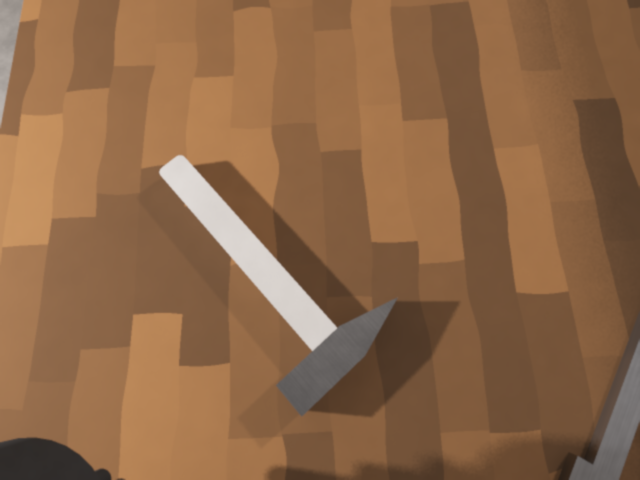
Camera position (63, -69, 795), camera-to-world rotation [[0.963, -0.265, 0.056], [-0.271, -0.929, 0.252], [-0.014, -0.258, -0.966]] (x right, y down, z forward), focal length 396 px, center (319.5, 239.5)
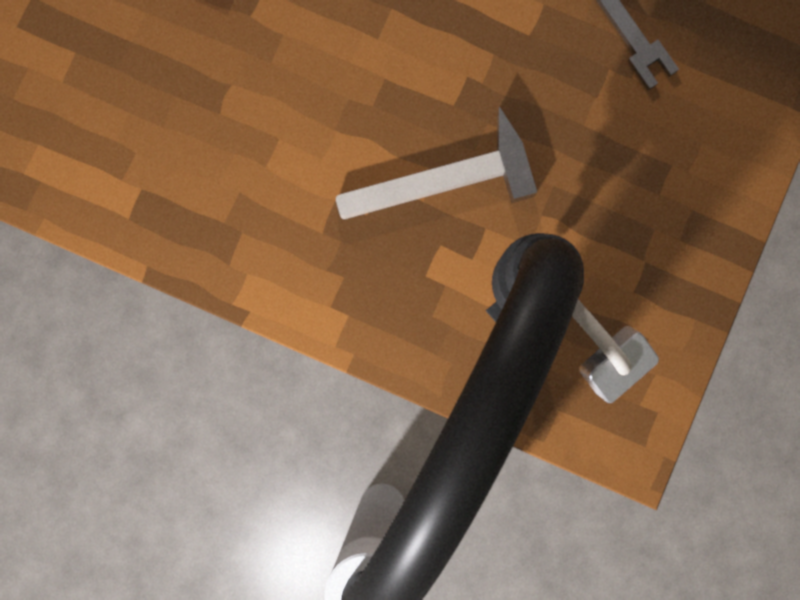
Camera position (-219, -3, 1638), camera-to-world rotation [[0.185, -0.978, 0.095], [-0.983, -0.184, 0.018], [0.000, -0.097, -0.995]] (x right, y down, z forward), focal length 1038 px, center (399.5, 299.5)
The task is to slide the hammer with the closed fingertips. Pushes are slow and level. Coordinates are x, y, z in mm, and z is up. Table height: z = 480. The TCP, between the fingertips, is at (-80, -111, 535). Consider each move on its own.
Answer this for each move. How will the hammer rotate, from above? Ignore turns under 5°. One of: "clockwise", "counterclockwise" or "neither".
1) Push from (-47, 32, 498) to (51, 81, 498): clockwise
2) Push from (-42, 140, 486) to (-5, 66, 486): neither
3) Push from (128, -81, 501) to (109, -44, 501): counterclockwise
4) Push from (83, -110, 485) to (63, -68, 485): neither
